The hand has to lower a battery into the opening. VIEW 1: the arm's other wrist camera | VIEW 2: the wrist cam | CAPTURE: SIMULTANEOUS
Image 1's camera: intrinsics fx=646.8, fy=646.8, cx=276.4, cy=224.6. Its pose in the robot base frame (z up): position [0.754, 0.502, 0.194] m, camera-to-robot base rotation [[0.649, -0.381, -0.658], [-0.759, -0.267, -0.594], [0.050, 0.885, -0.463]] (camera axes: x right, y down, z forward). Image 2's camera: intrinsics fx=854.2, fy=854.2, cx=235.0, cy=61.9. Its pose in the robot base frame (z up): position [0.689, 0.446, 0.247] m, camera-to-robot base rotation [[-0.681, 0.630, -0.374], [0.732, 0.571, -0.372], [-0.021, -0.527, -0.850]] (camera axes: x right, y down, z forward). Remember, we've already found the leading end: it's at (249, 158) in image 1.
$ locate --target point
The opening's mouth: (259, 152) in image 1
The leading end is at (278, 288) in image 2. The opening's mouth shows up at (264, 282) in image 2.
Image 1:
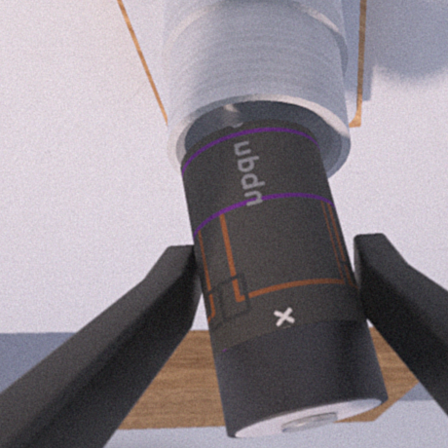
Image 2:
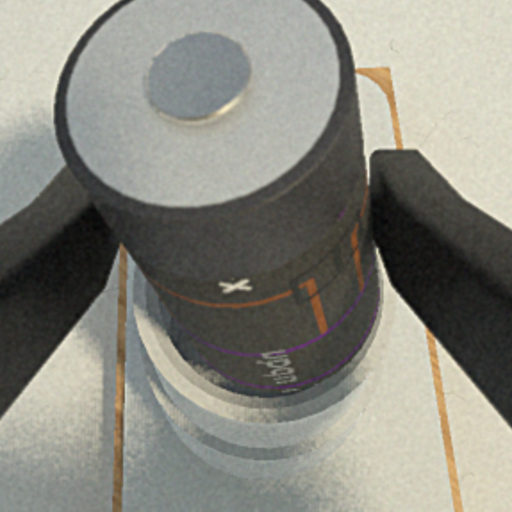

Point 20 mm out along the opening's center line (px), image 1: (262, 226)
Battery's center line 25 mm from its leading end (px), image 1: (271, 254)
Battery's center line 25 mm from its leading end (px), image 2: (254, 223)
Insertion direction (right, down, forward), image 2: [0.02, 0.53, 0.85]
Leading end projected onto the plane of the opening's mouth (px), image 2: (278, 293)
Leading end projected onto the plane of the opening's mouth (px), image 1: (249, 149)
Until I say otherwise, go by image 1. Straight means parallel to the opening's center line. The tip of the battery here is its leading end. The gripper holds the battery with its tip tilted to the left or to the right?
The tip is tilted to the left.
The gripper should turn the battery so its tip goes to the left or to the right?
So the tip goes to the right.
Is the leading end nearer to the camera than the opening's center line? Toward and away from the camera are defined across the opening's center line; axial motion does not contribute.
Yes
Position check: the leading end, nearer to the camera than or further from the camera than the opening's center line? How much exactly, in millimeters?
1.8 mm nearer
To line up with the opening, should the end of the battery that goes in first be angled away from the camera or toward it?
away
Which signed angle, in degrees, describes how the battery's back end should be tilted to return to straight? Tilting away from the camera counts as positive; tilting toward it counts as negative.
-4°
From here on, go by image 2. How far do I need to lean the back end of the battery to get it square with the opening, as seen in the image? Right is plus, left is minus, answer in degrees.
9°
